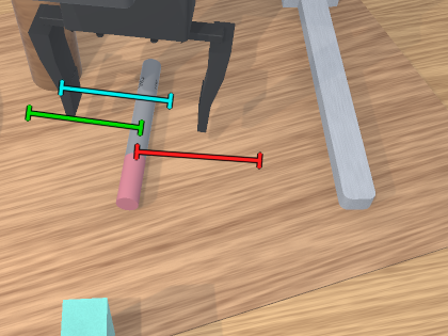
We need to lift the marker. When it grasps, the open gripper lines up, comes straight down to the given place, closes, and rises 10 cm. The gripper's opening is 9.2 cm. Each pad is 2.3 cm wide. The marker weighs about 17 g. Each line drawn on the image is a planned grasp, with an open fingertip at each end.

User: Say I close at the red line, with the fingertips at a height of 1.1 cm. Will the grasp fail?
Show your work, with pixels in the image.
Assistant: Open fingertips: (136, 151) and (259, 160)
Way in: a finger hits the marker at (133, 159).
Answer: Yes
